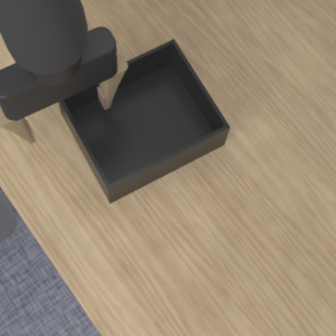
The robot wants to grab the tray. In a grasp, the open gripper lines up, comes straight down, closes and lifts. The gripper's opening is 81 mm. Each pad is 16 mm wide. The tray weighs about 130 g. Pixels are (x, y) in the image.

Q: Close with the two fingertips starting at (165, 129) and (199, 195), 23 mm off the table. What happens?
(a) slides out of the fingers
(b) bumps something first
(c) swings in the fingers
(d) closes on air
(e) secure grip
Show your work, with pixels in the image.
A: Way in: clear.
The fingers overlap it by 28 mm from their tips.
Width at the pads: 3 mm
Once gripped, the pads press on it head-on.
Weight: about 130 g
Center of mass: (142, 123), 59 mm horizontally from the middle of where it's gripped
The pads can hold that.
Answer: e
